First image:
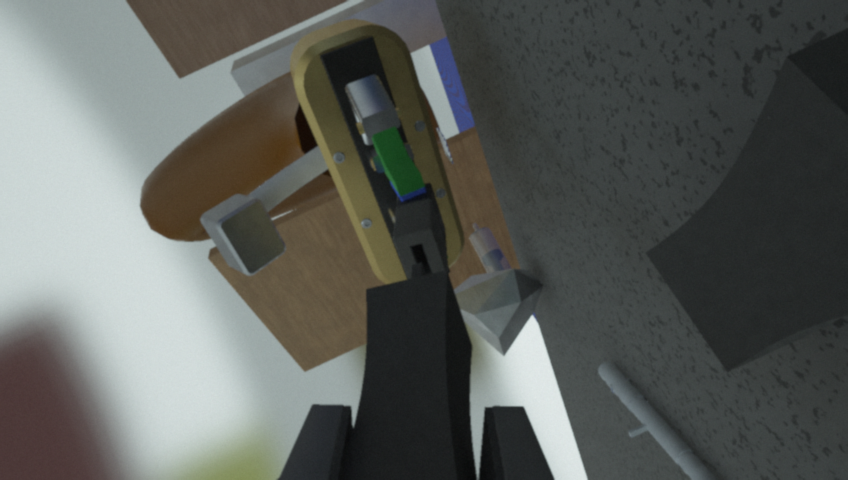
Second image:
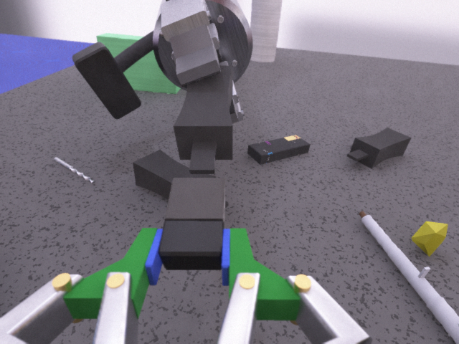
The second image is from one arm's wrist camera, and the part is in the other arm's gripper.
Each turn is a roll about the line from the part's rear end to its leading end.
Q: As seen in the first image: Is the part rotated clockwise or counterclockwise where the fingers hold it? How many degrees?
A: counterclockwise, 17 degrees

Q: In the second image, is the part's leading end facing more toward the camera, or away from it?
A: toward

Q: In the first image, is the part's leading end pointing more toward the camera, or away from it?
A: away
